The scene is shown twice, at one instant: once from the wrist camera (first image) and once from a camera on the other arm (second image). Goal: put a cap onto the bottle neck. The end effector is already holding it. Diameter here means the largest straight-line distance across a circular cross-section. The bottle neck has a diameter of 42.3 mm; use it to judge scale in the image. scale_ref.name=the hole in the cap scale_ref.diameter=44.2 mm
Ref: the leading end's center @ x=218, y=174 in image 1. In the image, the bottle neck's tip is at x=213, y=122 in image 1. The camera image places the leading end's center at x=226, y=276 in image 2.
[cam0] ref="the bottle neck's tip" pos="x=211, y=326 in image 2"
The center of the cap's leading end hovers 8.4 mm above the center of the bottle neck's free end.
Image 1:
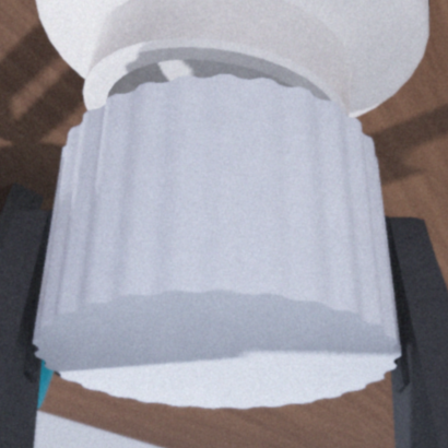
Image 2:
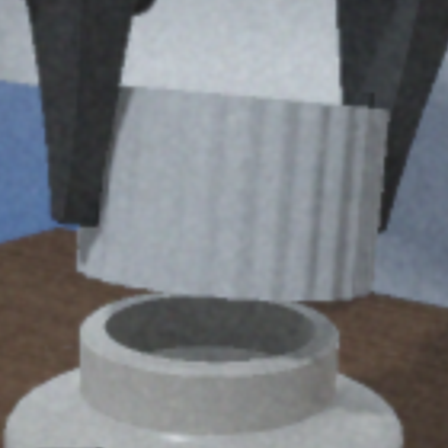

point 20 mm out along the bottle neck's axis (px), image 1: x=195, y=240
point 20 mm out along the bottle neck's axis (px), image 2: x=215, y=207
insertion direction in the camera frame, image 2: [-0.06, 0.98, 0.21]
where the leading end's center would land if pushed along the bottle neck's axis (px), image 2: x=224, y=326
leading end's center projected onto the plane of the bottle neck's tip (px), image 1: x=225, y=127
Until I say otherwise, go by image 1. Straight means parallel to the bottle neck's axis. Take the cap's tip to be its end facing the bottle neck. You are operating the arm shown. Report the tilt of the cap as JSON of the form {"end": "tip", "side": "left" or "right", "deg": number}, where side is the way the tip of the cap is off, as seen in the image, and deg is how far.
{"end": "tip", "side": "left", "deg": 6.2}
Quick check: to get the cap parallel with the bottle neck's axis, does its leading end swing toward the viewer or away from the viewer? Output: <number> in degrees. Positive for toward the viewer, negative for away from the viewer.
+6.9
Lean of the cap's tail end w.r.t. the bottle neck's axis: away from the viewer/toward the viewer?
toward
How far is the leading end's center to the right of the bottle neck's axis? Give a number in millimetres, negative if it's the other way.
+2.0
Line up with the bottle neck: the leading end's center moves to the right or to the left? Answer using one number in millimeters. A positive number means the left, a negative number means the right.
+2.0
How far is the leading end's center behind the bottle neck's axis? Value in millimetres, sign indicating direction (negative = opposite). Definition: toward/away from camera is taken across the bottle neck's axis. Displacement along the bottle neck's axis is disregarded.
+0.8
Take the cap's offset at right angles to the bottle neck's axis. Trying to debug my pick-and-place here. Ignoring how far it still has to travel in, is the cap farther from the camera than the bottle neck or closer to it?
Farther
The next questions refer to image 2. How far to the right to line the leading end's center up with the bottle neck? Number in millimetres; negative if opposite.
-2.1
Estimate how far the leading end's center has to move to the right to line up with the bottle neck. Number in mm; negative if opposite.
-2.1
